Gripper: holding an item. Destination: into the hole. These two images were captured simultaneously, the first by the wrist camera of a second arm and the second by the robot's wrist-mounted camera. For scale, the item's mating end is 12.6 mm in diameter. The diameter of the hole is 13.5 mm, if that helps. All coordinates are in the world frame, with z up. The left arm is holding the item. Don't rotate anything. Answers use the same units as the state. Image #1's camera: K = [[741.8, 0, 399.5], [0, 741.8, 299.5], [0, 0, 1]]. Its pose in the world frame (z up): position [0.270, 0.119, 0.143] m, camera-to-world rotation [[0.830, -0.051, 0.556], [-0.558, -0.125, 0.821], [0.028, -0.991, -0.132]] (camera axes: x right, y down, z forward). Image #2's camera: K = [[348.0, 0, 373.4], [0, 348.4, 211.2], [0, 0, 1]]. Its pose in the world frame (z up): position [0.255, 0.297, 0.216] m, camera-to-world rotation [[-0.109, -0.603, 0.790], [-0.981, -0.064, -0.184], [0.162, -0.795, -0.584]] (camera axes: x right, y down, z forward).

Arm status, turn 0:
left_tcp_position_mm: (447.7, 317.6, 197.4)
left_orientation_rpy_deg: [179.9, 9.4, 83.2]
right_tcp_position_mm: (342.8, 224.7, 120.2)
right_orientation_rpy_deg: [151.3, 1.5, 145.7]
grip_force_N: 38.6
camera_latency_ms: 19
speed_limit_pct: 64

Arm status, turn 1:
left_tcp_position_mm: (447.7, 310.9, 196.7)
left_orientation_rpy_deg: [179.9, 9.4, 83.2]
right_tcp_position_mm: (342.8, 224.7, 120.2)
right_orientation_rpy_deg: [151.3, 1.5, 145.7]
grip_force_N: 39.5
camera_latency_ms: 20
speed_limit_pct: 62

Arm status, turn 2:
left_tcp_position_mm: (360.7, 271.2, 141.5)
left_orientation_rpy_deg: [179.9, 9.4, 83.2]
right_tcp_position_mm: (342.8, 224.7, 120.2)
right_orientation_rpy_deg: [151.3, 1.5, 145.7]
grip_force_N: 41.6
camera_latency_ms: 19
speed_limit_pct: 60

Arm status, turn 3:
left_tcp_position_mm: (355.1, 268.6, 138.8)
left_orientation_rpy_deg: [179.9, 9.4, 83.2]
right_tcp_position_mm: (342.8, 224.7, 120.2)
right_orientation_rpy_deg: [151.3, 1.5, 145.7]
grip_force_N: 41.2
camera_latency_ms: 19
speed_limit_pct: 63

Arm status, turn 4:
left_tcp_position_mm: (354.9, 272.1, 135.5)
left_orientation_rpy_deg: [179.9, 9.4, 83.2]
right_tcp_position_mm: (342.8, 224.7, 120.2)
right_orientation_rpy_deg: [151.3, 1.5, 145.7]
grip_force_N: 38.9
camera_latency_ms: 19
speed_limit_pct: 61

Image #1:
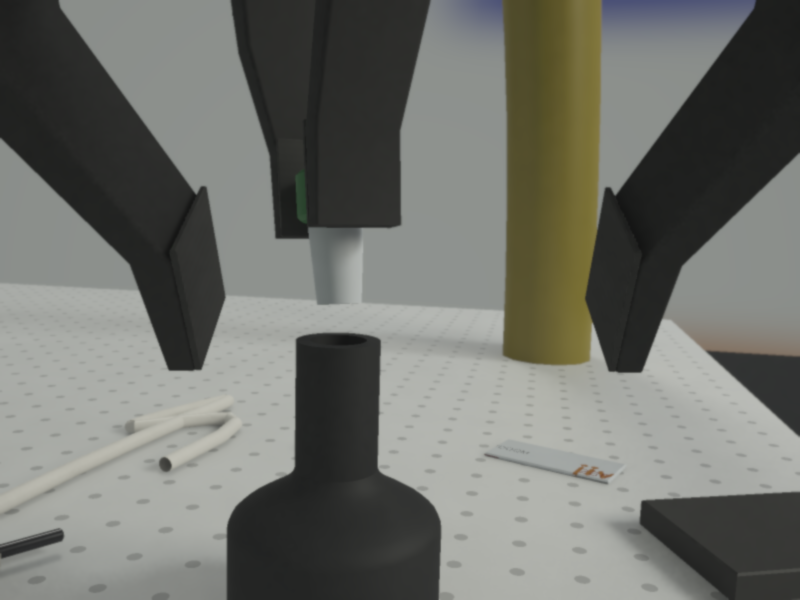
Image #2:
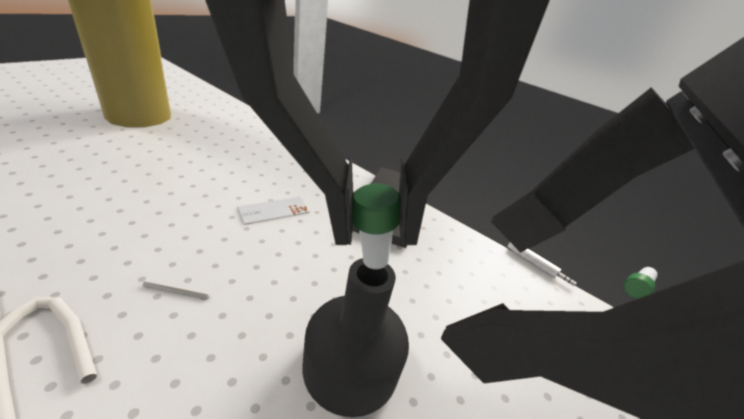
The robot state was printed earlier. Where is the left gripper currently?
(354.9, 272.1, 135.5)

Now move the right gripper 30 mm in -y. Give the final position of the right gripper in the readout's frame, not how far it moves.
(342.8, 194.7, 120.2)
